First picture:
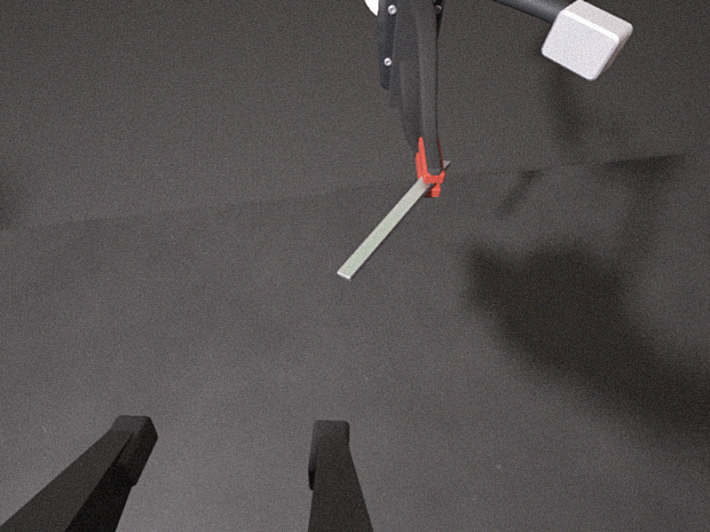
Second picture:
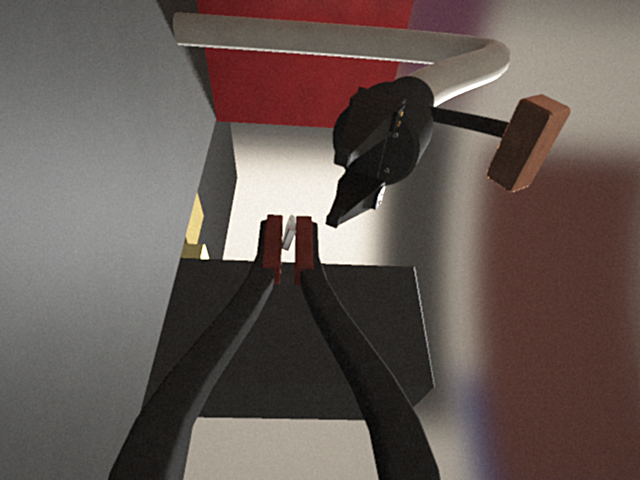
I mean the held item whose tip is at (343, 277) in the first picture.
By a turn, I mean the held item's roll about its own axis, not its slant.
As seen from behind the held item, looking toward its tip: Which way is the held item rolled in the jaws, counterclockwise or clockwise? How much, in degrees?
Clockwise, 19°

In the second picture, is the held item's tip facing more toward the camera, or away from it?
Away

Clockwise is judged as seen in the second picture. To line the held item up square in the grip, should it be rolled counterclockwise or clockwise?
Counterclockwise
